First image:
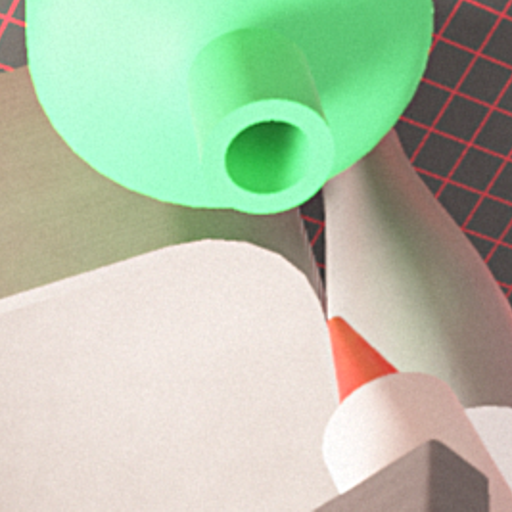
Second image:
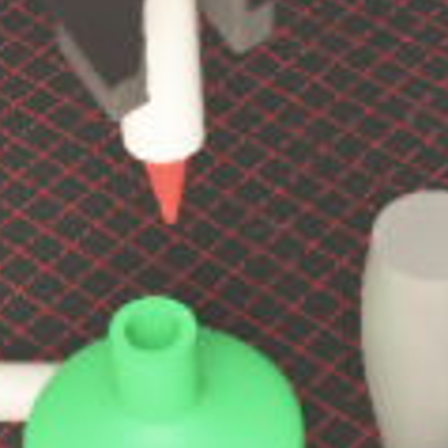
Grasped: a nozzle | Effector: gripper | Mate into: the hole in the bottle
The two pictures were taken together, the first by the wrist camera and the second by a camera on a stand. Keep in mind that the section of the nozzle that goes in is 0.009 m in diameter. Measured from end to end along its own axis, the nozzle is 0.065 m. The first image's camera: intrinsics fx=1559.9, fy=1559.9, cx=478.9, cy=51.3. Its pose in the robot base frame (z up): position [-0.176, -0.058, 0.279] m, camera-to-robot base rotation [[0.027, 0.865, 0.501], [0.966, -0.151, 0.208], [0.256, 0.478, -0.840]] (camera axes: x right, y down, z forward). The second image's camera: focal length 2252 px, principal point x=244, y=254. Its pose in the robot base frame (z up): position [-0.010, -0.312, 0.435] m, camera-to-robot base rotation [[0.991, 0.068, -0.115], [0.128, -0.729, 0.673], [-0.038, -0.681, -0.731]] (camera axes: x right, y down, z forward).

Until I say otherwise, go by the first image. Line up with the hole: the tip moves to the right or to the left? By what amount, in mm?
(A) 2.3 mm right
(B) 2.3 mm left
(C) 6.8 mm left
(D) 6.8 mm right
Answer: B
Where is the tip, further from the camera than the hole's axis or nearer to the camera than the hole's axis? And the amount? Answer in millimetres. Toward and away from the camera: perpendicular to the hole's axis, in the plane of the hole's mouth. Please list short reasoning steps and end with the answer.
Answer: The first image: tip at x=335, y=322, hole at x=268, y=157
The second image: tip at x=170, y=219, hole at x=152, y=329
Let g be the gap along the axis, d the offset away from the first image's camera, and s the offset to the right in the first image
s ≈ 2.3 mm
In the first image it looks 18.8 mm out along the axis: 0.55 g + 0.83 d - 0.01 s = 18.8
In the second image it looks 18.9 mm out along the axis: 0.66 g - 0.08 d + 0.75 s = 18.9
Solving: g = 26.6 mm, d = 5.0 mm
So: Further, 5.0 mm
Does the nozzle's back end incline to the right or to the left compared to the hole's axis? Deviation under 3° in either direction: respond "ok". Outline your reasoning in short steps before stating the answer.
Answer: Tip at x=335, y=322
20 mm back along its center line: x=398, y=443
If it were straight, that would be at x=372, y=453
The difference has a component of 27.9 px to the right
At about 10.54 px/mm, that's 27.9 / 10.54 = 2.6 mm
Its back end leans asin(2.6 / 20) = 7° that way, so its tip points to the left
So: Right
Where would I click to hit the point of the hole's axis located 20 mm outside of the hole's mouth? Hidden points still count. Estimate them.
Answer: x=295, y=256
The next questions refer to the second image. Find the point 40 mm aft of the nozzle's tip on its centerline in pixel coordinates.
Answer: x=155, y=28
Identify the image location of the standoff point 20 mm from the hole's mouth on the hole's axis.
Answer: x=145, y=255
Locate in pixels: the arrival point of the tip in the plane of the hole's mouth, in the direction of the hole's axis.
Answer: x=179, y=319
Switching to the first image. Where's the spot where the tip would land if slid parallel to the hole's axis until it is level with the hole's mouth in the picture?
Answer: x=296, y=184
